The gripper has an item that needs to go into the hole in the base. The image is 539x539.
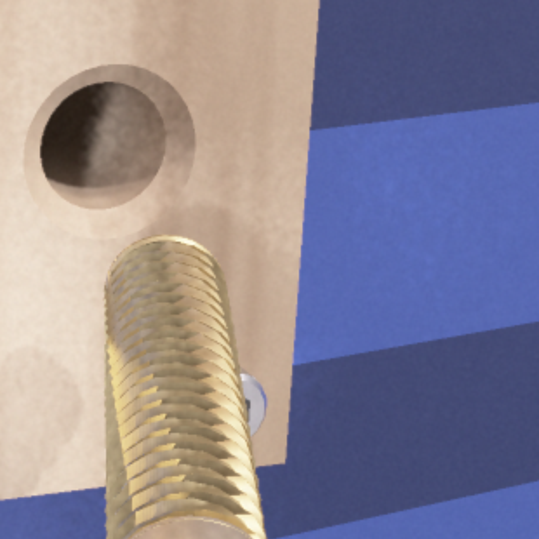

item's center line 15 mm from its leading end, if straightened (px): [259, 382]
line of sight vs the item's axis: 30.7 deg
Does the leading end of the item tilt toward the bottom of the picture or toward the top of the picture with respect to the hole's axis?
up
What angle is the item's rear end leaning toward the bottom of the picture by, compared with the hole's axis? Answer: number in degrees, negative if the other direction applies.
8.7
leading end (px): [164, 285]
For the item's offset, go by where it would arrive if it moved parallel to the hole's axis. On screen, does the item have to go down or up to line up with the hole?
Up
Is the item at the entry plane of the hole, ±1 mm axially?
no
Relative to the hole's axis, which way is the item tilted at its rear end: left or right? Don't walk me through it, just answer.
left
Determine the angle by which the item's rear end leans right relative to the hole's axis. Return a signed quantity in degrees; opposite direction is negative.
-17.5
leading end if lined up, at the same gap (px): [149, 186]
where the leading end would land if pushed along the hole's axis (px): [126, 244]
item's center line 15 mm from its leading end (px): [176, 425]
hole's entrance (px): [111, 152]
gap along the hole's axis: 8 mm
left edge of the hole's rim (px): [46, 159]
